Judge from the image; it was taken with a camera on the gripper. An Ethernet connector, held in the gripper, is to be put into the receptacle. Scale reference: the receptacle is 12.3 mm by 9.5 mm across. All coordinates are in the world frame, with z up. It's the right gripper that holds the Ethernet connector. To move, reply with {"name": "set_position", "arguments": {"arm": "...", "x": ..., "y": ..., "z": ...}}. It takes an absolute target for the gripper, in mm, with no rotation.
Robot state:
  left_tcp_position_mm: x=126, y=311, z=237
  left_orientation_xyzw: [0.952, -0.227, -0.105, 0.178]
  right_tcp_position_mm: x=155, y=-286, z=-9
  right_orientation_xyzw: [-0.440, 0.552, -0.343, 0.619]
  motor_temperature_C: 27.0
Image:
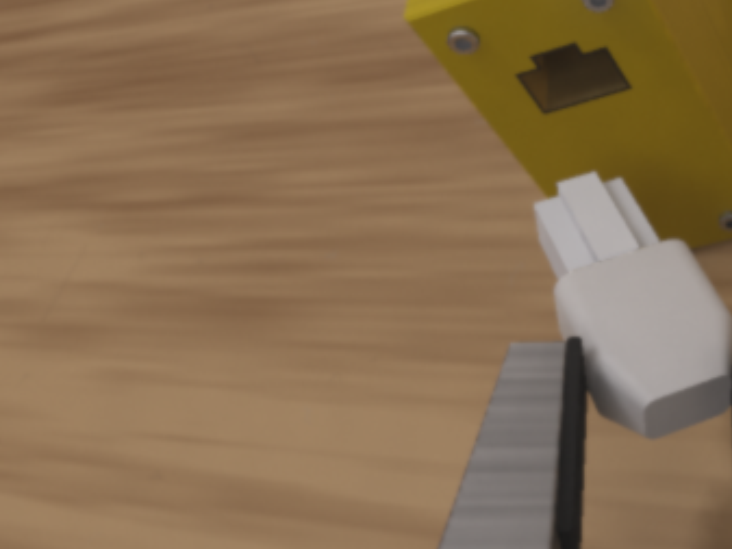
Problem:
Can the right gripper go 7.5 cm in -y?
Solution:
{"name": "set_position", "arguments": {"arm": "right", "x": 155, "y": -361, "z": -9}}
